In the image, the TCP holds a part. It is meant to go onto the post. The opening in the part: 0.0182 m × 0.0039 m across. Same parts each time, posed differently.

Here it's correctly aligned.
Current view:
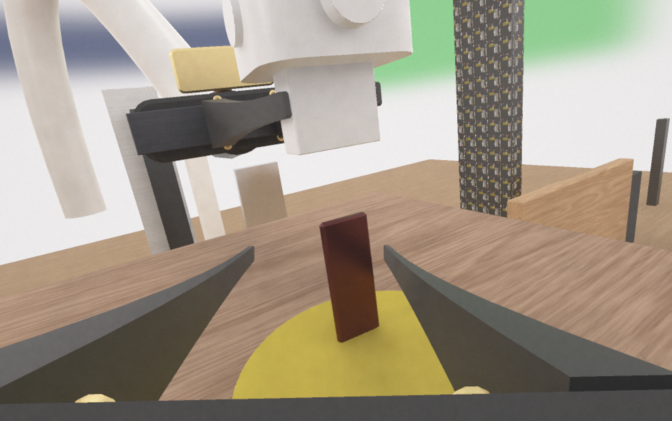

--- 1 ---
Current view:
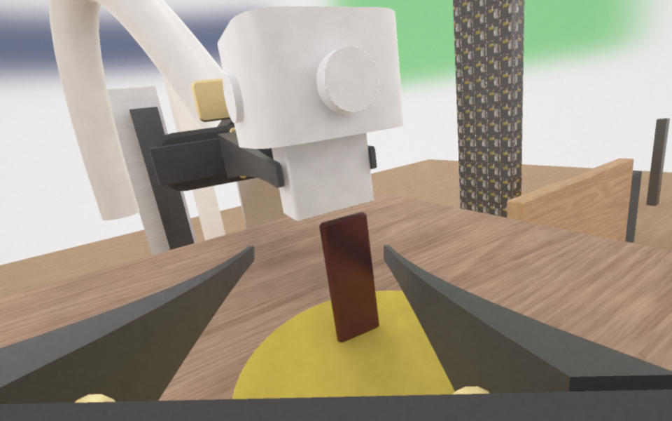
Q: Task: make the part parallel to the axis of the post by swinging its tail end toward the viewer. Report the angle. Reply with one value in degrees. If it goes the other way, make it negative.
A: 0

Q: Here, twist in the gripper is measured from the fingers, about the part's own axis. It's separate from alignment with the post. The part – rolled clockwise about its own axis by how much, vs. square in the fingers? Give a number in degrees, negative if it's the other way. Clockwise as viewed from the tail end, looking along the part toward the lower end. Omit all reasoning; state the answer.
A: -7

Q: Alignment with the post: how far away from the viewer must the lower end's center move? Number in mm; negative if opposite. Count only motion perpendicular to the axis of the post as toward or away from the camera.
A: 0.2

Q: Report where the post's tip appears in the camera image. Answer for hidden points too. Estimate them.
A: [343, 217]

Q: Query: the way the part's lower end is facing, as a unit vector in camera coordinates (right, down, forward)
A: [0.13, 0.95, 0.27]

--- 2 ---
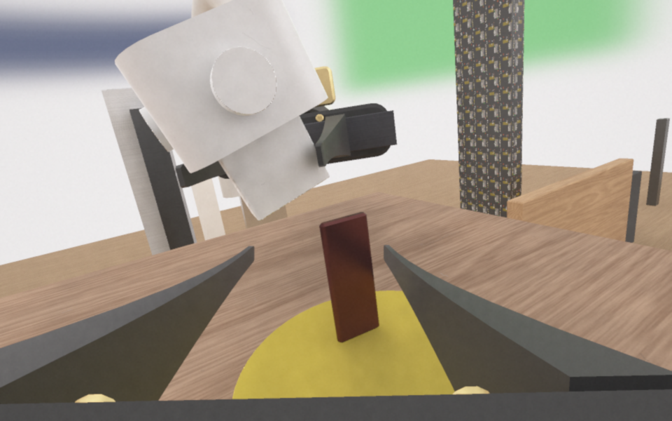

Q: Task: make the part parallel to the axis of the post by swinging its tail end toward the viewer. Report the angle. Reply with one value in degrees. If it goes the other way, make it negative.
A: -6

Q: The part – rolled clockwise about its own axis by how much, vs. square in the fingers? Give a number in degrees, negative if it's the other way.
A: -25

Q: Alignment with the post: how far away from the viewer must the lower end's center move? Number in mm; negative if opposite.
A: -5.4

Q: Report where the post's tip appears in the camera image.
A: [343, 217]

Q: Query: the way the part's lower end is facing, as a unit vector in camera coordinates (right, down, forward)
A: [0.43, 0.82, 0.37]
